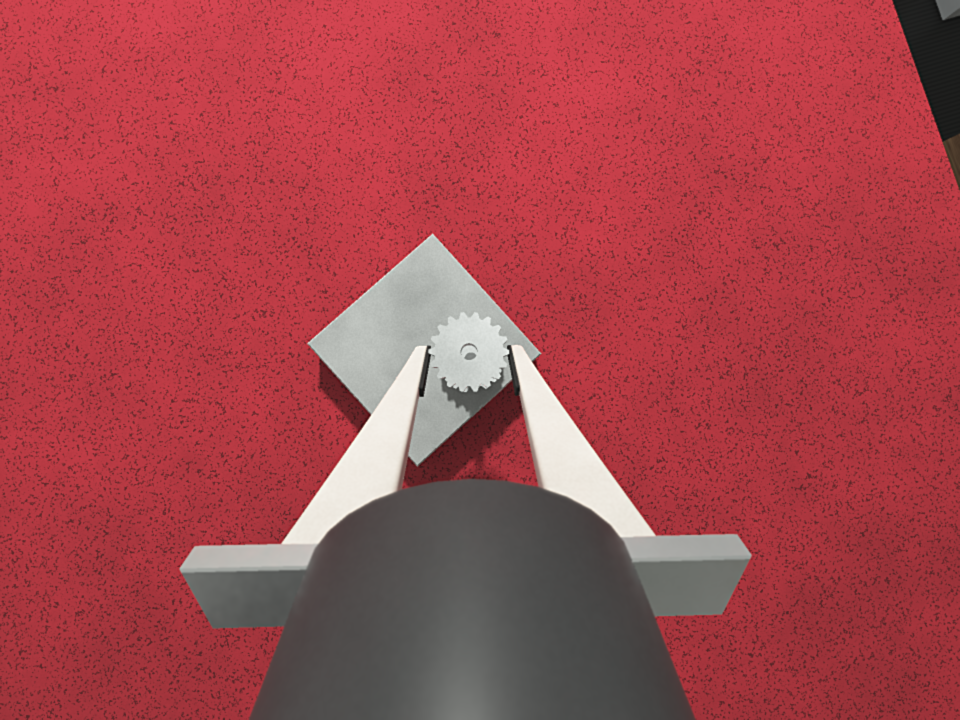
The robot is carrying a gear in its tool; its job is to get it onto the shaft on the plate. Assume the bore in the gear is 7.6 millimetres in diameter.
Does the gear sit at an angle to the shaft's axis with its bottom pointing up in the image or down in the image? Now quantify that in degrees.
Down, 2 degrees

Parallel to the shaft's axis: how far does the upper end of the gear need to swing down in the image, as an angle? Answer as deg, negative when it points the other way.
2

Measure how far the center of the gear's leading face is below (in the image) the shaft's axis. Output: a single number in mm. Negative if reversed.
-1.8

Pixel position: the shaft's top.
(471, 358)

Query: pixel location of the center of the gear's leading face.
(469, 353)

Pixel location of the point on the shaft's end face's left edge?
(464, 358)

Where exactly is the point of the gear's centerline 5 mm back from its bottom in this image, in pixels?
(469, 352)

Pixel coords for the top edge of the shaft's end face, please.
(471, 352)

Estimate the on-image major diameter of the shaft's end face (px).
13 px

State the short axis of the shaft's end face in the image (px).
13 px

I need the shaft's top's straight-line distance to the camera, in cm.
20.4 cm

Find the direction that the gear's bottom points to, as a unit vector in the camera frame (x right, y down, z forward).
[-0.01, 0.07, 1.00]

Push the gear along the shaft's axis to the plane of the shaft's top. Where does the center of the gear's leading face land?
(469, 355)
